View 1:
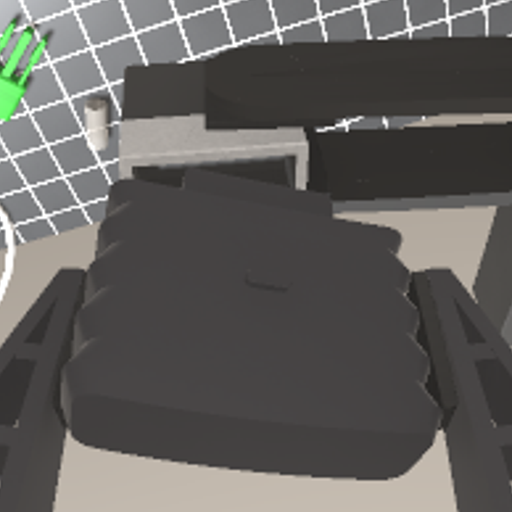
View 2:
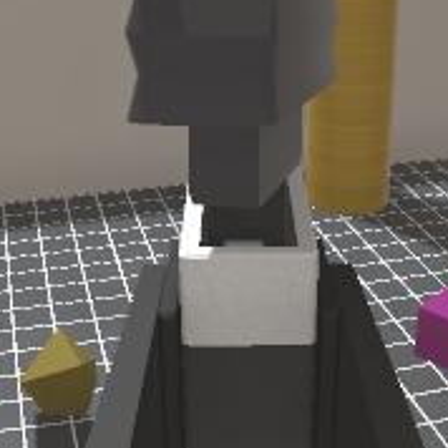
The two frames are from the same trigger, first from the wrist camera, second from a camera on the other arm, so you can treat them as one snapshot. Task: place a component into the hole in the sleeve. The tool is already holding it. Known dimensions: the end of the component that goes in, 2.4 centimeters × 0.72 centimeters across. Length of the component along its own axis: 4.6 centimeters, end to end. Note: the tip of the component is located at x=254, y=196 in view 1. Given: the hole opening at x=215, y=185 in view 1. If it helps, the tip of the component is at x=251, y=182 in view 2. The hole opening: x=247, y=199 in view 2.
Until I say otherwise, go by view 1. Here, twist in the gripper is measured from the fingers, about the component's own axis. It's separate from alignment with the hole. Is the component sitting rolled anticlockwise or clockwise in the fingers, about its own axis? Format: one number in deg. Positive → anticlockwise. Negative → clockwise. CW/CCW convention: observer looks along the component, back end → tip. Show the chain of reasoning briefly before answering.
Across its tip, its midline runs from x=185, y=183 to x=320, y=209
Square in the fingers, that would run from x=184, y=196 to x=323, y=196
So it's rolled about 14° clockwise
So: -14
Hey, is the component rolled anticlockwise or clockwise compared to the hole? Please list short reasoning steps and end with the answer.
Across its tip, its midline runs from x=185, y=183 to x=320, y=209
Matched to the hole, that would run from x=184, y=196 to x=323, y=196
So it's rolled about 14° clockwise
So: Clockwise
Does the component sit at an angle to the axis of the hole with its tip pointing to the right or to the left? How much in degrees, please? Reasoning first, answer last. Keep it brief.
Tip at x=254, y=196
30 mm back along its center line: x=253, y=343
If it were straight, that would be at x=285, y=342
The difference has a component of 31.1 px to the left
At about 7.7 px/mm, that's 31.1 / 7.7 = 4.0 mm
Its back end leans asin(4.0 / 30) = 8° that way, so its tip points to the right
So: Right, 8°
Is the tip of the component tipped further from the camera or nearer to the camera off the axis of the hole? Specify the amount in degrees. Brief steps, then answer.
If it were straight, the component would be seen about 41° from end-on
It's seen about 40° from end-on
Its back end leans 41 - 40 = 1° nearer to the camera, so its tip points further from the camera
So: Further, 1°
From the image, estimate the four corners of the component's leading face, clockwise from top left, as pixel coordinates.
x=189, y=167, x=326, y=194, x=314, y=223, x=182, y=198
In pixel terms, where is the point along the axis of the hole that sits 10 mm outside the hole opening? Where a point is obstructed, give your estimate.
x=221, y=225
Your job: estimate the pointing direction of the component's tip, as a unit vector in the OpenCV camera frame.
[0.00, -0.53, 0.85]
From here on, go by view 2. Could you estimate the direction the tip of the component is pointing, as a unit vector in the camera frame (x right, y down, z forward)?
[0.00, 0.96, 0.27]
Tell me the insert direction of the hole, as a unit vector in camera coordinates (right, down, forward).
[0.00, 0.92, 0.39]
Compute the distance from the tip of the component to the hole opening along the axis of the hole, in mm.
4.3 mm
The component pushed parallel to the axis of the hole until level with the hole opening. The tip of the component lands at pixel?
x=251, y=218
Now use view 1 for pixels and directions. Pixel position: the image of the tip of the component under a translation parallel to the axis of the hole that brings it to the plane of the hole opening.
x=250, y=180
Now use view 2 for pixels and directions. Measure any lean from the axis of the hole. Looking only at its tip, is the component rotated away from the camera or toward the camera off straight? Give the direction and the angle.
Toward the camera, 8°
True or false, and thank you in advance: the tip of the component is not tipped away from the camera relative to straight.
True
